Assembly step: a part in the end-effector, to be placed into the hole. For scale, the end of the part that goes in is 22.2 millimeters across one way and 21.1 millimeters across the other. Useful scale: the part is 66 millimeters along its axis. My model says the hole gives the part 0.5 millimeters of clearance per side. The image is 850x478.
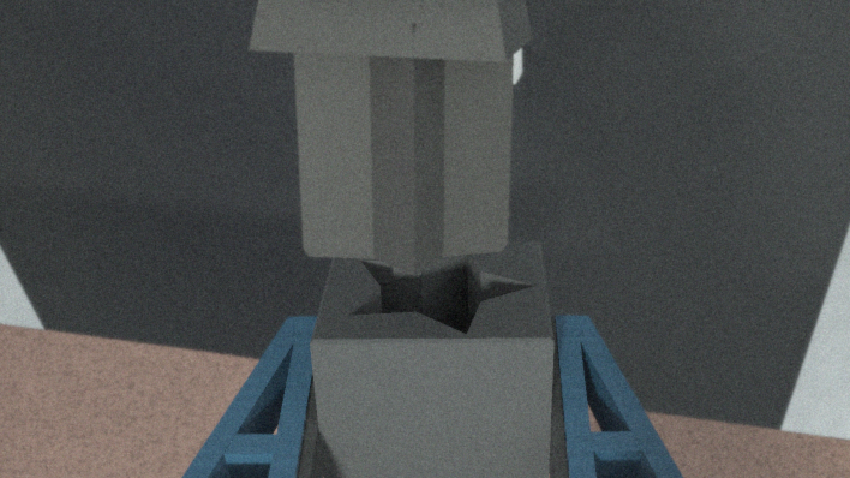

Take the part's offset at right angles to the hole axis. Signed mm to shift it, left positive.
-3.6 mm
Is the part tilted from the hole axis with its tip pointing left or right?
left
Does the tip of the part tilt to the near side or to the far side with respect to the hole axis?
near side
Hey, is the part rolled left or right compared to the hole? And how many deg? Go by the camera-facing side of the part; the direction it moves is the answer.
left, 9 degrees
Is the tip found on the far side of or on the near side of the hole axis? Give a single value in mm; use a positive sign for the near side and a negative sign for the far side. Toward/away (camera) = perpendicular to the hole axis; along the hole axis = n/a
9.9
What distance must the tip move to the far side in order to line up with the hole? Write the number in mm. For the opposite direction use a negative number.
9.9
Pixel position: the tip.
[404, 244]
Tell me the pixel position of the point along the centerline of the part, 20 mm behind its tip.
[402, 60]
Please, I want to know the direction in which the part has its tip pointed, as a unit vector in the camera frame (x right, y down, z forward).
[-0.03, 0.92, 0.38]
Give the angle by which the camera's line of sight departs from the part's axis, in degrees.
73 degrees
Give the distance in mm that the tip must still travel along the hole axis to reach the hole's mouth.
10.5 mm
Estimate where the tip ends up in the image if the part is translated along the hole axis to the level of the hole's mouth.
[408, 326]
